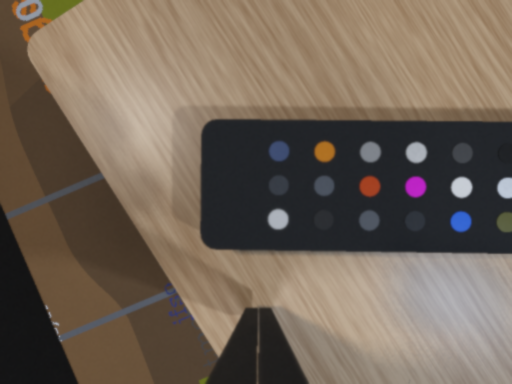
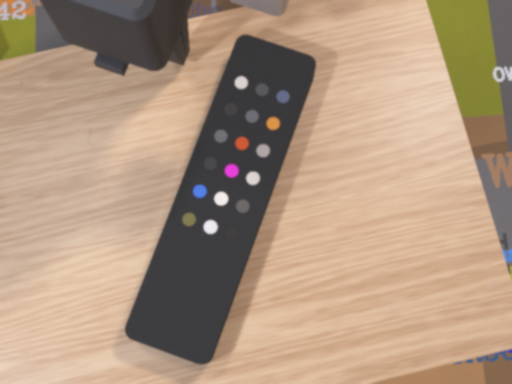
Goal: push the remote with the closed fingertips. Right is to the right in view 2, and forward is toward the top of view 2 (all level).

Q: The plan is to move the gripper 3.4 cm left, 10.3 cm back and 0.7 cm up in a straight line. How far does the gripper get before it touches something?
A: All the way
